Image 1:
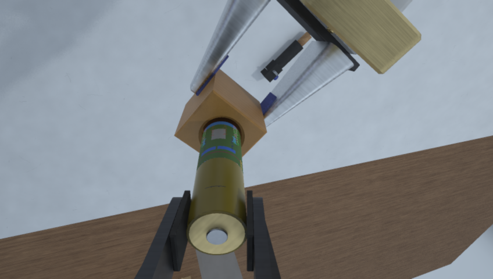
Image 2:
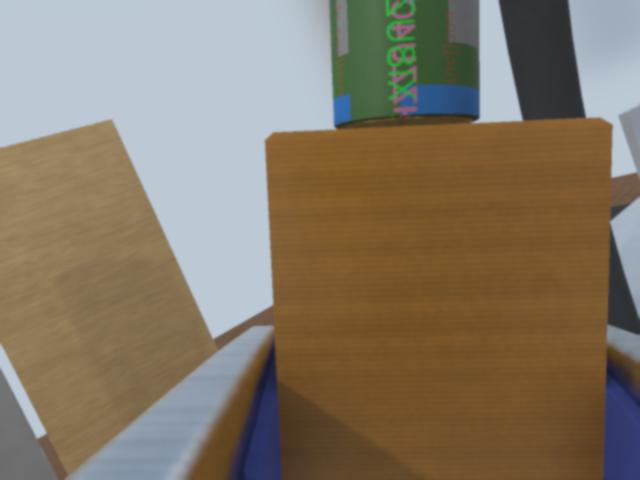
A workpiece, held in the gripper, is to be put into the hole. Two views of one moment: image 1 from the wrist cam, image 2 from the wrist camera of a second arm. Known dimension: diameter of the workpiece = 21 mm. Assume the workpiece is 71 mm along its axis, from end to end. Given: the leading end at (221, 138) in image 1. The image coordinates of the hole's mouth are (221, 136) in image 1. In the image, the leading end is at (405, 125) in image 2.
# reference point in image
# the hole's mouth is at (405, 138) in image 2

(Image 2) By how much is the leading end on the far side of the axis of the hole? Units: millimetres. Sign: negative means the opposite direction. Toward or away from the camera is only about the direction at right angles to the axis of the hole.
0.1
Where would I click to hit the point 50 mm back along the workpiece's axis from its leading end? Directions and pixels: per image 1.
(218, 196)
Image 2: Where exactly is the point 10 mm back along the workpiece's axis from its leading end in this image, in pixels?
(403, 55)
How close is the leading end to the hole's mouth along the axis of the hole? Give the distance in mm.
1.8 mm
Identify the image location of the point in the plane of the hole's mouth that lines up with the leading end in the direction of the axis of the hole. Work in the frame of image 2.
(405, 138)
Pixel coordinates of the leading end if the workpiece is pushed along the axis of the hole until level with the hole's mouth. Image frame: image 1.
(221, 137)
